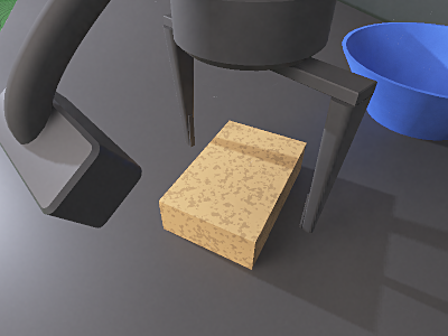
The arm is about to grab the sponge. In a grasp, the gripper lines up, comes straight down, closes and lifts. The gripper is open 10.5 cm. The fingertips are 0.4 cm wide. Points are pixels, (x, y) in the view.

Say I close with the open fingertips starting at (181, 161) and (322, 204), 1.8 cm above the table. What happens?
It's held firmly, and lifts cleanly.
